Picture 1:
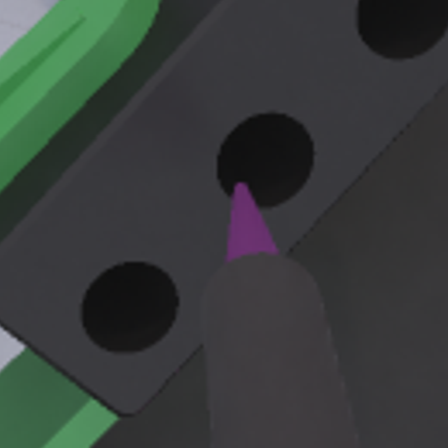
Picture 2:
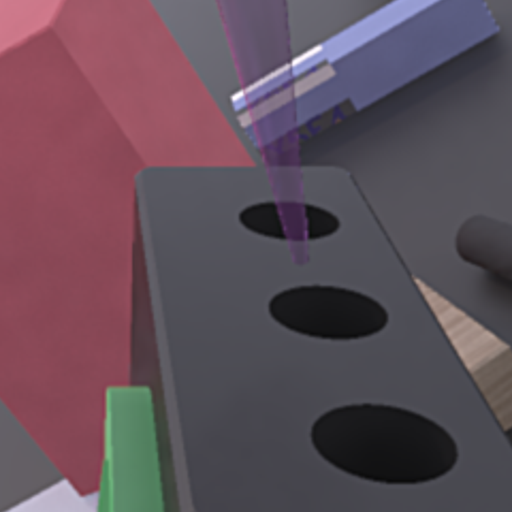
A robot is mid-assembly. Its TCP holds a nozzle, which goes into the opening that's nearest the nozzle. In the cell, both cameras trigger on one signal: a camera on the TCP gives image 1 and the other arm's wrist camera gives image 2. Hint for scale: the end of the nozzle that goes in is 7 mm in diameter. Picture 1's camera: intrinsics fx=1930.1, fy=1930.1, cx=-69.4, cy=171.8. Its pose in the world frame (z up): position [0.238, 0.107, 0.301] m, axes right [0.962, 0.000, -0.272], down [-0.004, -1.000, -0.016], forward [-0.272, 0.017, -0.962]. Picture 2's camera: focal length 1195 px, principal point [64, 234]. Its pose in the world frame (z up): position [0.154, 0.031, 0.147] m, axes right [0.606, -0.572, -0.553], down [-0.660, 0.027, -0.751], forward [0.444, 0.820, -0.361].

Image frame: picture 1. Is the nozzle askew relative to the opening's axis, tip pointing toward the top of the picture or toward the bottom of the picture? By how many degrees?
4° down
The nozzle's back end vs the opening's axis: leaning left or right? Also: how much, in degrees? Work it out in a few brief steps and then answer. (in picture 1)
Tip at [240, 189]
50 mm back along its center line: [271, 364]
If it were straight, that would be at [439, 400]
The difference has a component of 162.2 px left
At about 11.53 px/mm, that's 162.2 / 11.53 = 14.1 mm
Its back end leans asin(14.1 / 50) = 16° that way, so its tip points right
Answer: 16° left
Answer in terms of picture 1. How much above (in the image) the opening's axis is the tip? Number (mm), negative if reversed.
-0.3
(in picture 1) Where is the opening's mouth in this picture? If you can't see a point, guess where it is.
[265, 161]
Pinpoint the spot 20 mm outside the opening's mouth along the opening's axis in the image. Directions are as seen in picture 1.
[333, 228]
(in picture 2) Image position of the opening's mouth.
[327, 311]
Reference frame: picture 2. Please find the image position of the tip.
[301, 260]
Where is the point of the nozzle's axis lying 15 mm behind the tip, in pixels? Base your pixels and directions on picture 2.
[274, 117]
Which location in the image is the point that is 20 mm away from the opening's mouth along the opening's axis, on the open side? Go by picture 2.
[348, 113]
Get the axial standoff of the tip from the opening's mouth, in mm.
7.2
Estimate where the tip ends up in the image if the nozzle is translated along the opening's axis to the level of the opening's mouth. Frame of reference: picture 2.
[295, 330]
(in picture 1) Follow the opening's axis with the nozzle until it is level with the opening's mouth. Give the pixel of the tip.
[219, 166]
